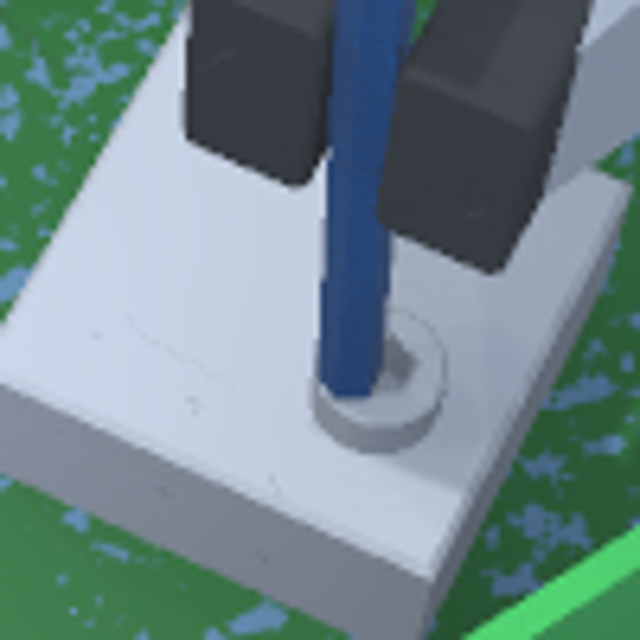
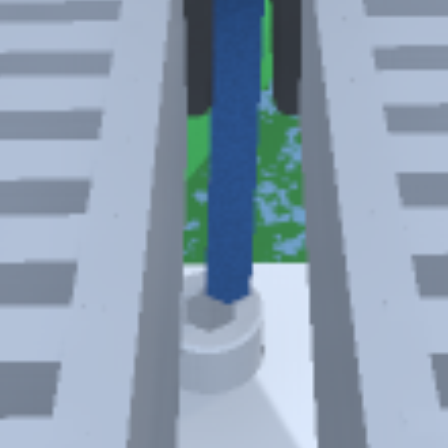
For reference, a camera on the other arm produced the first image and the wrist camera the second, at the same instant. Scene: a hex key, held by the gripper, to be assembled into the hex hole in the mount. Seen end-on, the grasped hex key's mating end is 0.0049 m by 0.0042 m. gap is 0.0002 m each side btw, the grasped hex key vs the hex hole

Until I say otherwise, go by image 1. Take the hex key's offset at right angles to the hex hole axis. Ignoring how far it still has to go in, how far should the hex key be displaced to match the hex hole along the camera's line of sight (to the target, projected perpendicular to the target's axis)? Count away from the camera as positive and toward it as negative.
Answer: +2 mm
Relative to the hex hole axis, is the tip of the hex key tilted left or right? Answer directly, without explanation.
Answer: Right
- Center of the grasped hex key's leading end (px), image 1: (349, 376)
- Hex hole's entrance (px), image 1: (381, 363)
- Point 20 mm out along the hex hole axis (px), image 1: (406, 232)
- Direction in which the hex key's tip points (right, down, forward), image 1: [0.05, 0.37, 0.93]
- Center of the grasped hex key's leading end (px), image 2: (227, 287)
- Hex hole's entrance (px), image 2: (209, 307)
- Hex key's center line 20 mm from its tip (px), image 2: (234, 113)
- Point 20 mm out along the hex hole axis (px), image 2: (205, 133)
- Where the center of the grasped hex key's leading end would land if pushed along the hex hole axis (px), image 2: (227, 289)
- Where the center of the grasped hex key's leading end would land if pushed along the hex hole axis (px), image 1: (348, 377)
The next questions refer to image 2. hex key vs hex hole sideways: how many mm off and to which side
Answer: 2 mm, right
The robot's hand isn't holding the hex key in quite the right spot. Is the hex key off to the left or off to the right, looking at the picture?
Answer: It's off to the right.
